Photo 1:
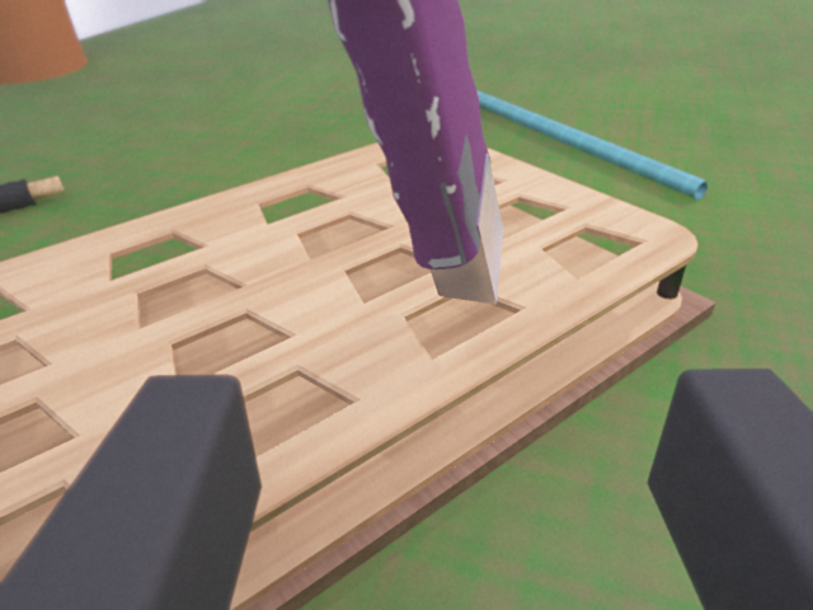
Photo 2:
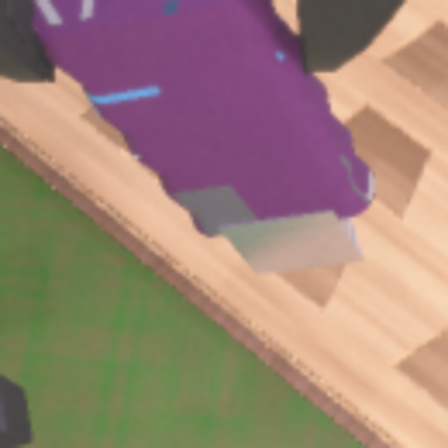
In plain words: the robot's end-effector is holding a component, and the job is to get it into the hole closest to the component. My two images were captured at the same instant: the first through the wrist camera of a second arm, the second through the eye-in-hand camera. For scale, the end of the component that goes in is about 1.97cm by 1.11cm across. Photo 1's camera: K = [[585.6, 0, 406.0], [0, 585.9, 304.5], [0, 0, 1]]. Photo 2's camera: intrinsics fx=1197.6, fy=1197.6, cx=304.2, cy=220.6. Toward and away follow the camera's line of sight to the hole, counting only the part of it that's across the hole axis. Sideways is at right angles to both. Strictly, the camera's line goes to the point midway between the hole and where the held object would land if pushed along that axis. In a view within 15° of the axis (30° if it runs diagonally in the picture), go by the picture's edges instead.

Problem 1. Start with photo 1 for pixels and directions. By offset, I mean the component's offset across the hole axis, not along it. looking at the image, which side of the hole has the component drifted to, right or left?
right
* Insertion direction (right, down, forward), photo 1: [0.05, 0.80, 0.59]
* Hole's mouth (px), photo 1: (455, 314)
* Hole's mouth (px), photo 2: (298, 242)
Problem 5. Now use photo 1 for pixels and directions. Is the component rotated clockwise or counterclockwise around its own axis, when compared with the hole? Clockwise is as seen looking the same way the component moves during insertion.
Counterclockwise
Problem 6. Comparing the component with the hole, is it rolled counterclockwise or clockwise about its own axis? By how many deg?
41 degrees counterclockwise
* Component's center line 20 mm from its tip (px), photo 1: (449, 184)
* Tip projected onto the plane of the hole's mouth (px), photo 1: (471, 306)
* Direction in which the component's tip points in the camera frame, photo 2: [0.31, 0.46, 0.83]
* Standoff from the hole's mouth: 8.5 mm
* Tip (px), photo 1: (471, 270)
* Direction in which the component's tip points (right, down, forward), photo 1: [0.26, 0.67, 0.69]
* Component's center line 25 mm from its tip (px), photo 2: (262, 171)
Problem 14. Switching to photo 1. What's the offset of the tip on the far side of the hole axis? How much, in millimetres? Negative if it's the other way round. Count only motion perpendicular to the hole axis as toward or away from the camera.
2.9
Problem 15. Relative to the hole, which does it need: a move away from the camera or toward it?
toward
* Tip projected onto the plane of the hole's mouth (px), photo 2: (316, 254)
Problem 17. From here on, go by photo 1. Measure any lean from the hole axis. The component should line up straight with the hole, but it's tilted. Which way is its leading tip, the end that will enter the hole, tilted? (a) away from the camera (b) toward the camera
a
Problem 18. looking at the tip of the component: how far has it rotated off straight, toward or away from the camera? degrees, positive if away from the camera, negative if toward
+11°
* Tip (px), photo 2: (311, 241)
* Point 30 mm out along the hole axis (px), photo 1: (456, 170)
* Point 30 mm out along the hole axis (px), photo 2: (275, 187)
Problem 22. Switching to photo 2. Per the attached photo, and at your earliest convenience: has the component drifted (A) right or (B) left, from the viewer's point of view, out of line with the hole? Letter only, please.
A
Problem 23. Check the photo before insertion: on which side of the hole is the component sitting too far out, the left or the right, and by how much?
The right, 2.2 mm
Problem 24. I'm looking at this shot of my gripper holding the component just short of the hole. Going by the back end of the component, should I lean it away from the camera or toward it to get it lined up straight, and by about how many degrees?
Toward the camera, 14°
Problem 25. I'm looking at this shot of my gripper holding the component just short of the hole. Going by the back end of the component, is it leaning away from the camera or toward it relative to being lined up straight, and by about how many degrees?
Away from the camera, 14°
